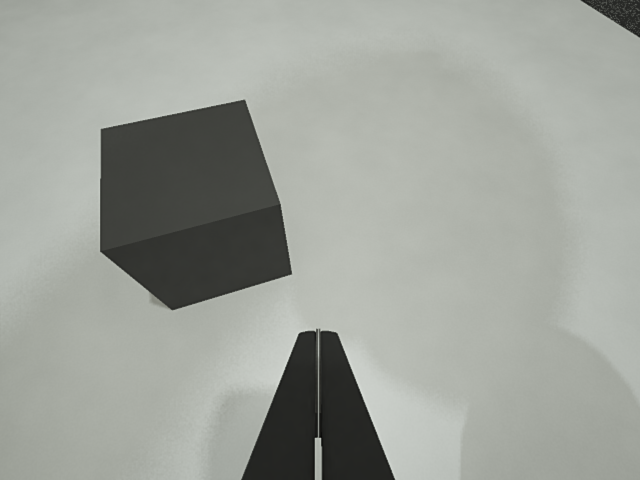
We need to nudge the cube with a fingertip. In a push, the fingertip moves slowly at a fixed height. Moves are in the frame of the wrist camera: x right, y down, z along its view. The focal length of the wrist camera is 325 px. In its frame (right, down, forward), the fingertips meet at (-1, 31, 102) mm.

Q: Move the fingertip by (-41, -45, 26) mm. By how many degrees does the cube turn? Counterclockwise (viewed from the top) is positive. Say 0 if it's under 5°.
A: 0

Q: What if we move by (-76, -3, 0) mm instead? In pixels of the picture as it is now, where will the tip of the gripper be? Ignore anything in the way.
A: (76, 331)

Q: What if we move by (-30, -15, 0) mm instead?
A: (221, 290)
